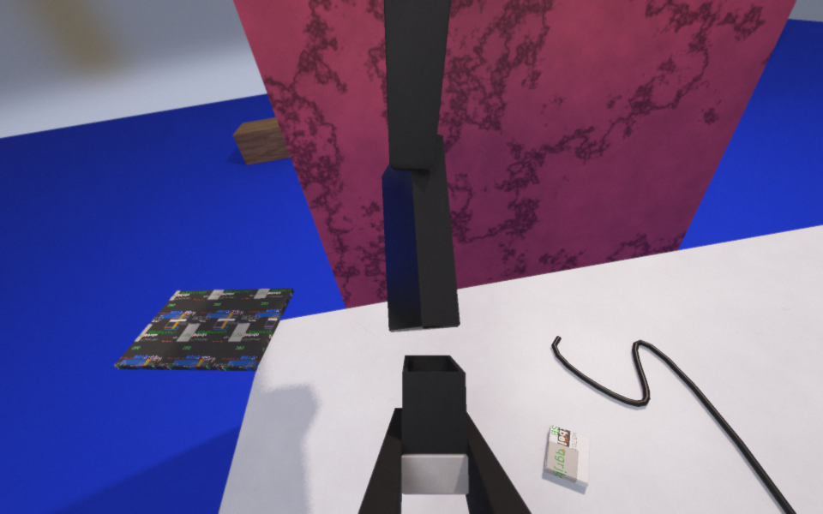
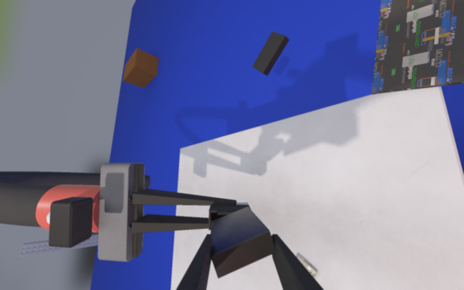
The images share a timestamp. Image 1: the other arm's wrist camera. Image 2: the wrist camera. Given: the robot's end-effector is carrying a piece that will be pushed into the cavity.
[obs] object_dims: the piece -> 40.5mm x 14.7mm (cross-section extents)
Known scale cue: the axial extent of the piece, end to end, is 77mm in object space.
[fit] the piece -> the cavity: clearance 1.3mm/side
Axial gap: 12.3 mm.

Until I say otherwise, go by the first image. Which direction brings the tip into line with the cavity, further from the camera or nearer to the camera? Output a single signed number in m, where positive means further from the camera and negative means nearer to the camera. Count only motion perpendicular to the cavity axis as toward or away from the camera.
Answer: -0.0015
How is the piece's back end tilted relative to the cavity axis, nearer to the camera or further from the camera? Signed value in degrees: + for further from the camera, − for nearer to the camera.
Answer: 4
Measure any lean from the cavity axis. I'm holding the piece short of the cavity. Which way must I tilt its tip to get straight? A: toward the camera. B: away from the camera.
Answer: B
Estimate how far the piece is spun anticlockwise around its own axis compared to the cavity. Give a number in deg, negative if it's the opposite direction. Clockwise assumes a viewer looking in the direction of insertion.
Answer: 20
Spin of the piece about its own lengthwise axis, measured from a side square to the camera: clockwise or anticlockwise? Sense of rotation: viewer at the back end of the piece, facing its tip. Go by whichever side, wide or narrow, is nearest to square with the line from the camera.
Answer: anticlockwise
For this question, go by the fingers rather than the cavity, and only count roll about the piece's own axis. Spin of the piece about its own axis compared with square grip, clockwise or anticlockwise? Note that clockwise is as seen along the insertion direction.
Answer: anticlockwise
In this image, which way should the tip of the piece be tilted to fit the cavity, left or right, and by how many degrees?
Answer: Left, 4 degrees
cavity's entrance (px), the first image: (430, 362)
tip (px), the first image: (420, 330)
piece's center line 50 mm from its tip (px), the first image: (412, 212)
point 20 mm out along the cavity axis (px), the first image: (429, 310)
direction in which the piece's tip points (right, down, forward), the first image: [0.06, 0.97, -0.22]
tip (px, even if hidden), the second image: (232, 220)
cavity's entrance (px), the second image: (230, 220)
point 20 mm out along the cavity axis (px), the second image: (230, 227)
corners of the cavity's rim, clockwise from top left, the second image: (210, 212), (250, 211), (250, 228), (210, 228)
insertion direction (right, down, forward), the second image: [-0.04, 0.05, 1.00]
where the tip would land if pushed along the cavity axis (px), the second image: (231, 216)
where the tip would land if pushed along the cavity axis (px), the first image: (420, 361)
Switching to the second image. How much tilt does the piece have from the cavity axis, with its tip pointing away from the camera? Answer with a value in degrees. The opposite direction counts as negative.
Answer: 3
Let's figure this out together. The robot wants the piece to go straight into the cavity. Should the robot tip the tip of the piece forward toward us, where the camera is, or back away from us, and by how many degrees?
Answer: Forward toward us, 3 degrees.
